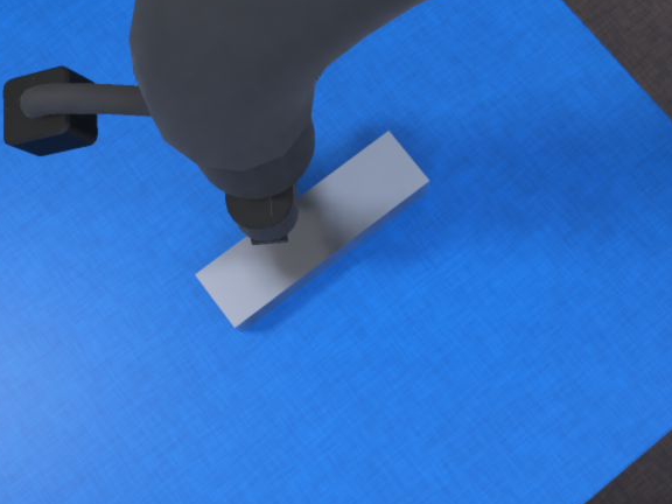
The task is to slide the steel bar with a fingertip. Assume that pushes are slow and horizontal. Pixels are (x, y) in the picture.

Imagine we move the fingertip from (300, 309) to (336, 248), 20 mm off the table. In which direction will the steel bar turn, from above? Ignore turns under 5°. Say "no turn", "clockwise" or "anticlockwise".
no turn
